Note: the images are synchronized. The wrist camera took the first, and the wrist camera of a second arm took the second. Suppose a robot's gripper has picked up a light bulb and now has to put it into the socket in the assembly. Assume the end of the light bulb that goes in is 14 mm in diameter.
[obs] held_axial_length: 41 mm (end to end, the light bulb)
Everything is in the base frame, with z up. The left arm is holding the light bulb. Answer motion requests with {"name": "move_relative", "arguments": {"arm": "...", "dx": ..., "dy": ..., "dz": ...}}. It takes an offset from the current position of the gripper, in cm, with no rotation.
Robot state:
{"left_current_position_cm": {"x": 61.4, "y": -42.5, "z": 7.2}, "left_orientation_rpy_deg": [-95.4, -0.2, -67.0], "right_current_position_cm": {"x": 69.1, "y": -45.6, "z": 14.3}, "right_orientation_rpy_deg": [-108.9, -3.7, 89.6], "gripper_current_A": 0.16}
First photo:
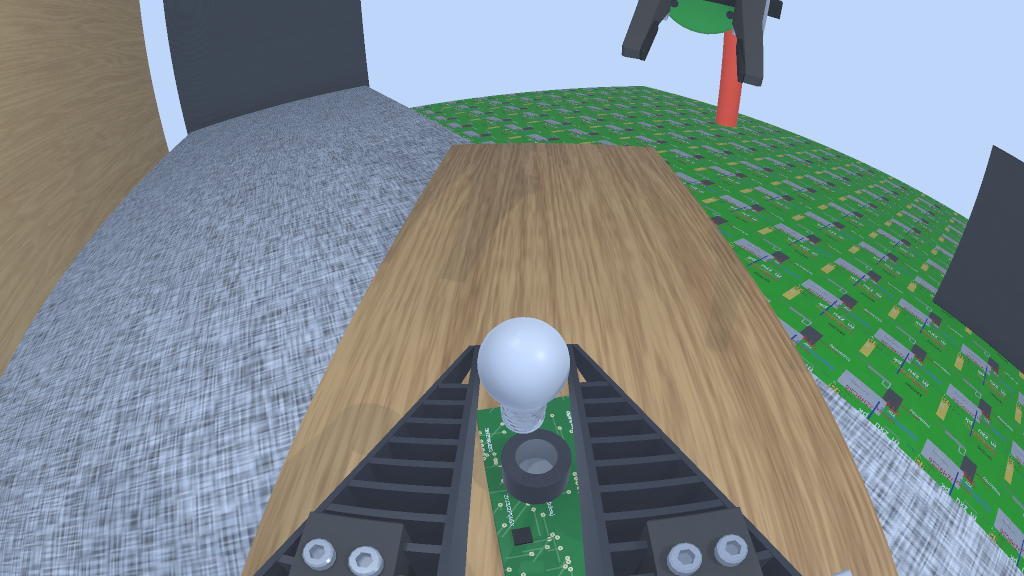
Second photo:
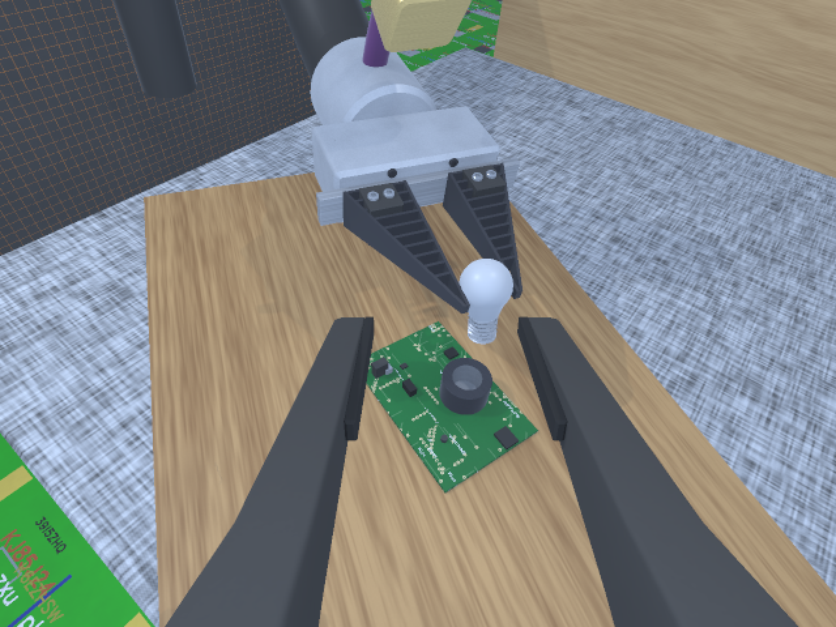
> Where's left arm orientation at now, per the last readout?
[-95.4, -0.2, -67.0]
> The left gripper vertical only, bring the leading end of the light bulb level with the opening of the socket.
{"name": "move_relative", "arguments": {"arm": "left", "dx": 0.0, "dy": 0.0, "dz": -2.9}}
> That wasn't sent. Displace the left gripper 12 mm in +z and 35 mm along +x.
{"name": "move_relative", "arguments": {"arm": "left", "dx": 3.5, "dy": 0.0, "dz": 1.2}}
